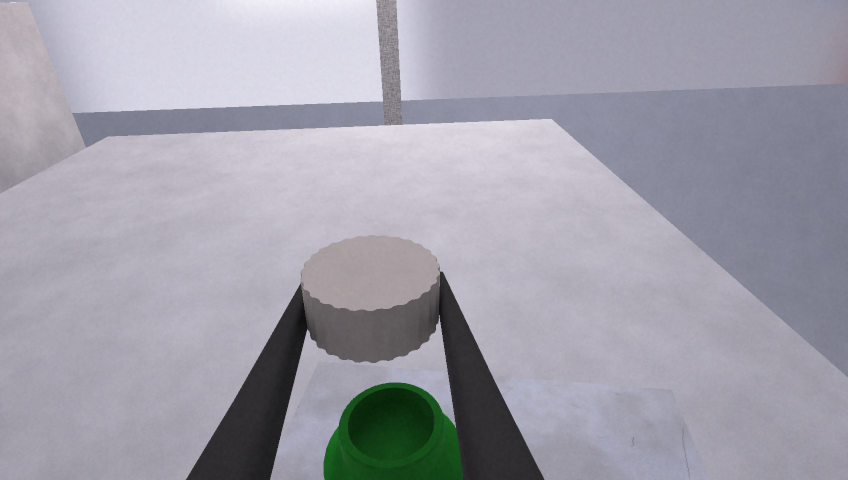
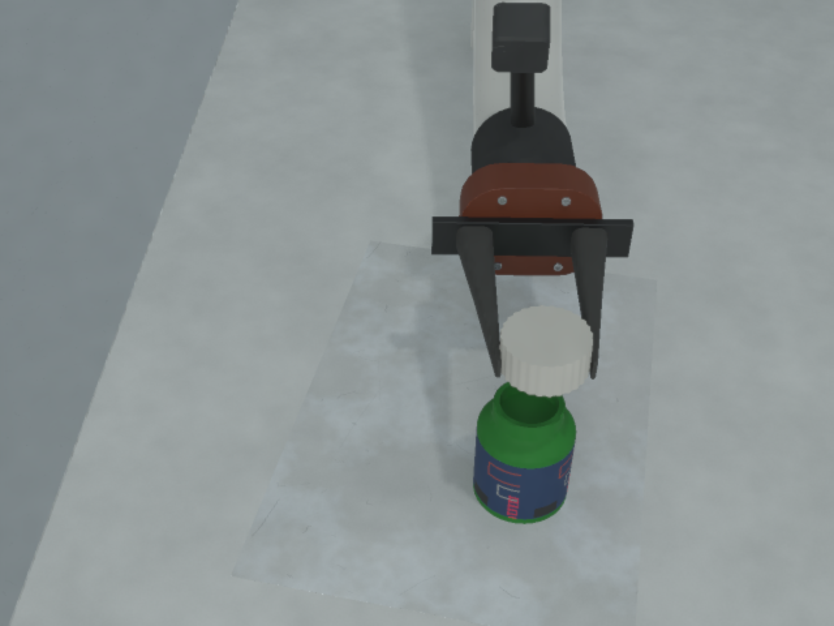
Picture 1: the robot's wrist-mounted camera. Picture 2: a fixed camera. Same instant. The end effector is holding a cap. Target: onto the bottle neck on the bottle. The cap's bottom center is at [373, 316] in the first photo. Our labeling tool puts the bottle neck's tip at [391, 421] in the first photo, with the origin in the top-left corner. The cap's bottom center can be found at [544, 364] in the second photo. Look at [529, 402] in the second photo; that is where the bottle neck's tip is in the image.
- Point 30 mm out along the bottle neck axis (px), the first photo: [385, 357]
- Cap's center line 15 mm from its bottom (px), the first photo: [371, 278]
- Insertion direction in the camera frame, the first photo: [0.03, 0.87, 0.49]
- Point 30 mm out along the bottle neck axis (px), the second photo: [534, 359]
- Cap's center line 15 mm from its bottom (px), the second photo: [546, 341]
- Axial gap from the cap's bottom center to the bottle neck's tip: 37.6 mm
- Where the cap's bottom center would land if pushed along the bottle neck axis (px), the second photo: [537, 418]
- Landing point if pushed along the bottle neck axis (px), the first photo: [381, 395]

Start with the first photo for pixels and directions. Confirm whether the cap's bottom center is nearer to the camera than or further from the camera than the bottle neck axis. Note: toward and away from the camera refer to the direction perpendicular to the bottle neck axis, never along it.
Further

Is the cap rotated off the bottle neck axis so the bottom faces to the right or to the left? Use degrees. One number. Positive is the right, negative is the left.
-2

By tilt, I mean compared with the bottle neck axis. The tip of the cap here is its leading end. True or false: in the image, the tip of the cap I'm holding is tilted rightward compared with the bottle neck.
False
